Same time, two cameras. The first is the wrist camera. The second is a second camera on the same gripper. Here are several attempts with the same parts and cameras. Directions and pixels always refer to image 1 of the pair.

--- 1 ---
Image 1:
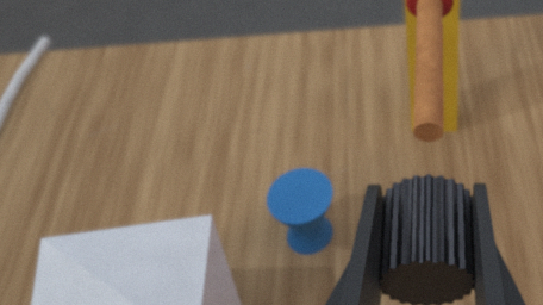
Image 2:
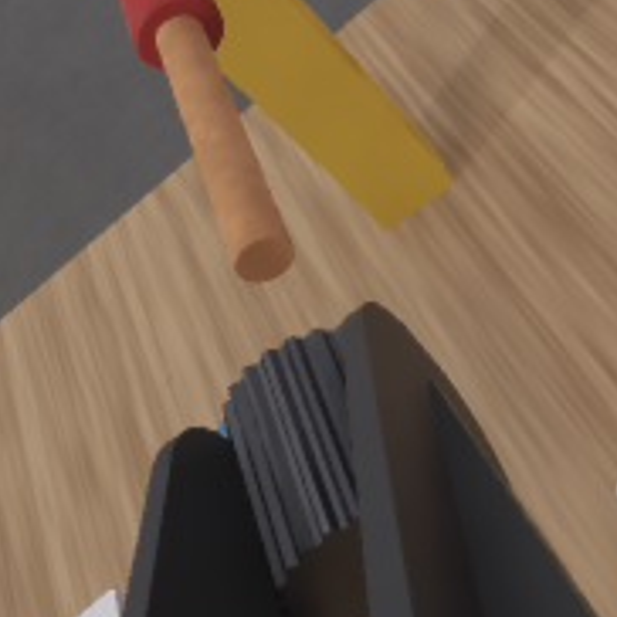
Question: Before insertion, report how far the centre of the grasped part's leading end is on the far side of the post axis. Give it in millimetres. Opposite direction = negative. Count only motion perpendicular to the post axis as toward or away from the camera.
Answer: 0.0

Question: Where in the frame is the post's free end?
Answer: (428, 132)

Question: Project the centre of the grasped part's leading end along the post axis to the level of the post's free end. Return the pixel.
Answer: (428, 132)

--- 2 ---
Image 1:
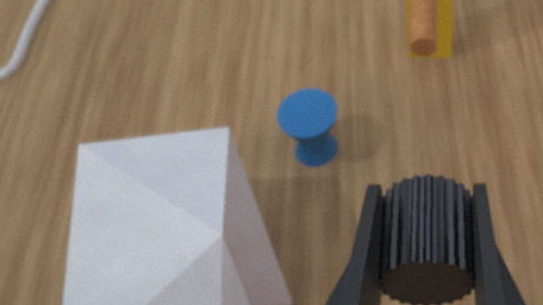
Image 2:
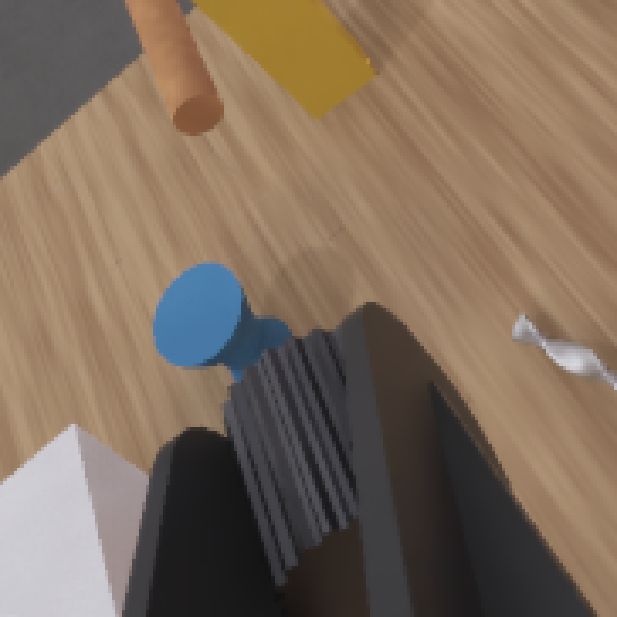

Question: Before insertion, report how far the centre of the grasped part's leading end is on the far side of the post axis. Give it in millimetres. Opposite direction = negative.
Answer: -4.1

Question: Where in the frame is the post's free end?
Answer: (423, 47)

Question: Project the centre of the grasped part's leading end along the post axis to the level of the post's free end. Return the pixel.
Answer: (428, 37)

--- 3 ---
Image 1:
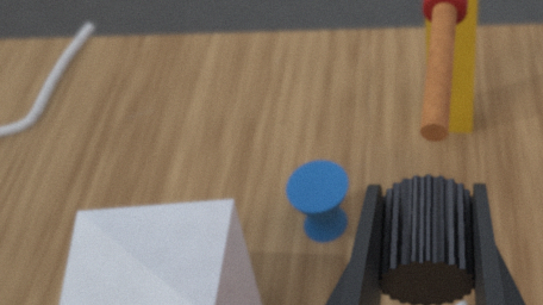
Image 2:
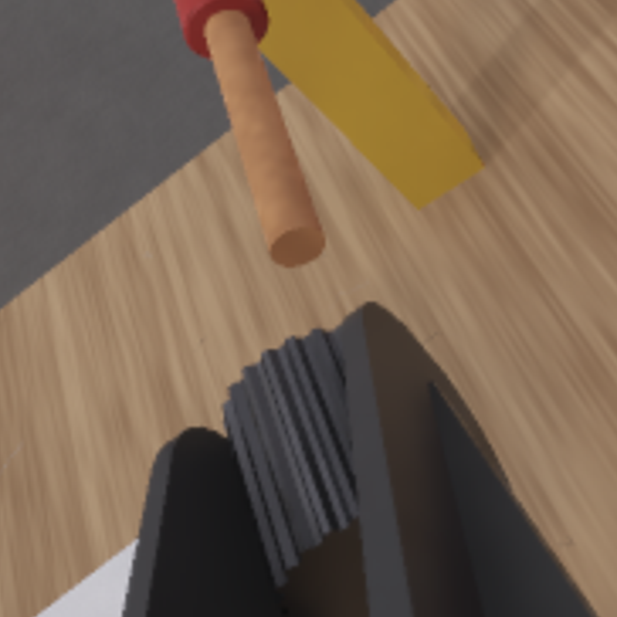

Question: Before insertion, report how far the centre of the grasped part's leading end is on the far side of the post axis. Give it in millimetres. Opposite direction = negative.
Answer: -8.9

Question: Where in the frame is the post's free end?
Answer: (434, 133)

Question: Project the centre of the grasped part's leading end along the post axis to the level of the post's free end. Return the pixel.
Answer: (435, 109)

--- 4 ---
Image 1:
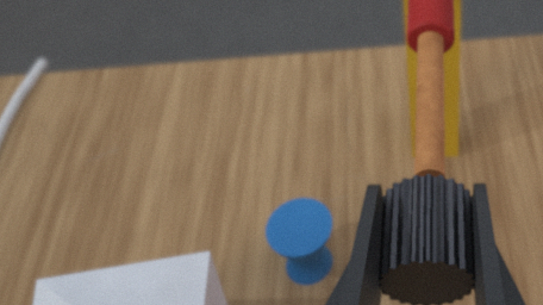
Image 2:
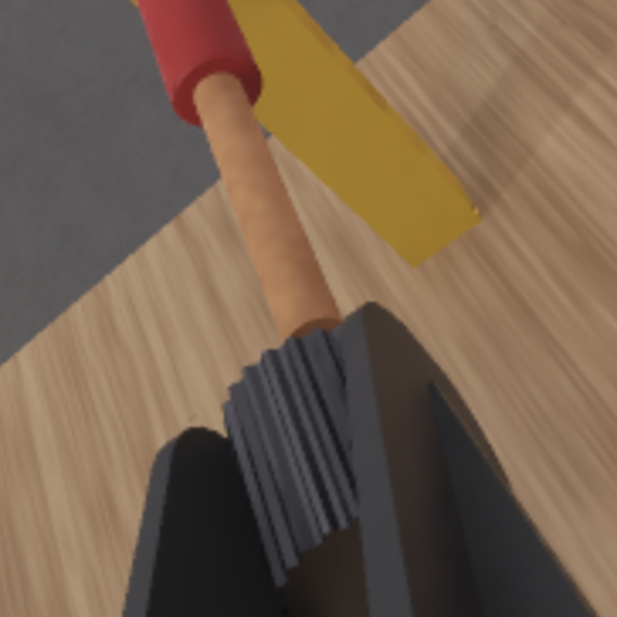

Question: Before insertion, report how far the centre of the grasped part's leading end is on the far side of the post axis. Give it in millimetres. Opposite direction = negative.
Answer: -5.5

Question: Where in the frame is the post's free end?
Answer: (429, 178)

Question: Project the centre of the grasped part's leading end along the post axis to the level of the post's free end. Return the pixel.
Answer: (428, 164)
